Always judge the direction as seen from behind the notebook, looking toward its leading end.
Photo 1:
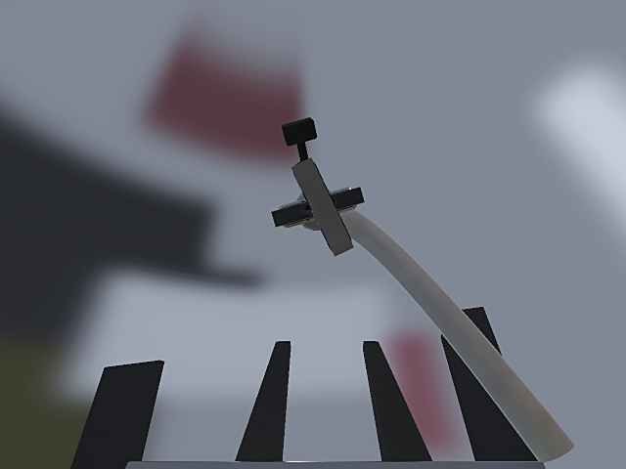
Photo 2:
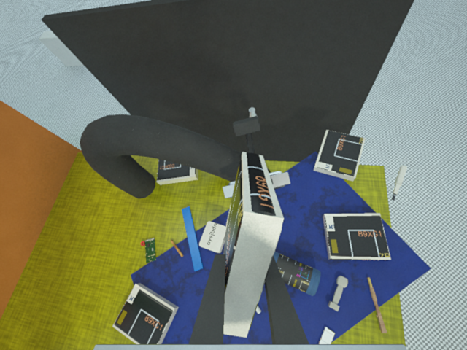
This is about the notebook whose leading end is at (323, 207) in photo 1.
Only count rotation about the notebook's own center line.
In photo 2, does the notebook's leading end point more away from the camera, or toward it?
away
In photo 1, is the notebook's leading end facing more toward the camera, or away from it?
toward
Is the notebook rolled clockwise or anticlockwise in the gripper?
clockwise
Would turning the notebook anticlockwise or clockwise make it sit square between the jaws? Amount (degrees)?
11 deg anticlockwise
